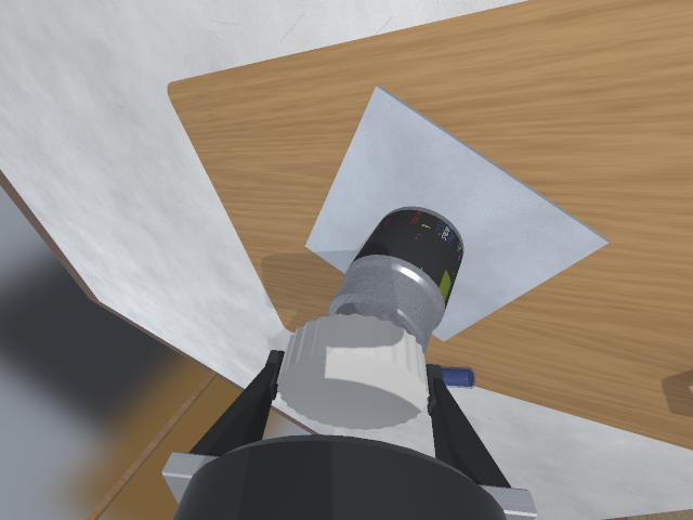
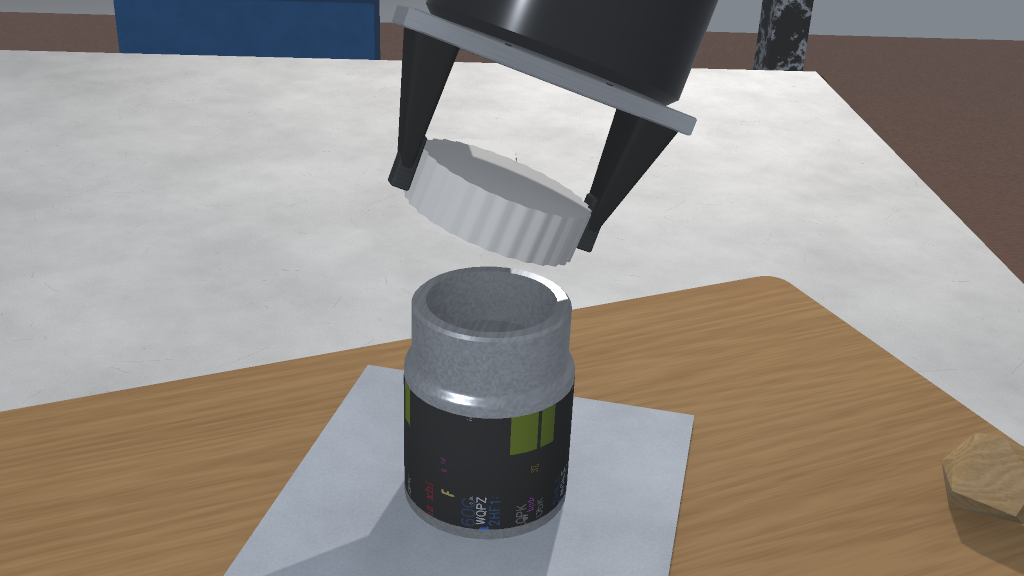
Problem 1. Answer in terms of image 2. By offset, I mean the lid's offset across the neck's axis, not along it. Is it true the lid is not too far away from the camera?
No
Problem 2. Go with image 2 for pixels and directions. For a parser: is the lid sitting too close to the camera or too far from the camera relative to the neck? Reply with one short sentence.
It is too far from the camera.
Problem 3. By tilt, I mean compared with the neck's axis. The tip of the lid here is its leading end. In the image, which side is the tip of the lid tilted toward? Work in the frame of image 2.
Left
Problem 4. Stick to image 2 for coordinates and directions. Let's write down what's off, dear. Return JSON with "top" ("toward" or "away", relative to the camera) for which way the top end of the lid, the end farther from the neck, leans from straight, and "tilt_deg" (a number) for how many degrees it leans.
{"top": "away", "tilt_deg": 8}
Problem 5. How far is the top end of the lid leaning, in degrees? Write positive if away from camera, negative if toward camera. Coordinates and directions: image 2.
+8°
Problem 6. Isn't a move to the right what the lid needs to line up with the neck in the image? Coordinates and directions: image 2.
Yes
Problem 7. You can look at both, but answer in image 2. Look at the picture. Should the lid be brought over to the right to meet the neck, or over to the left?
right
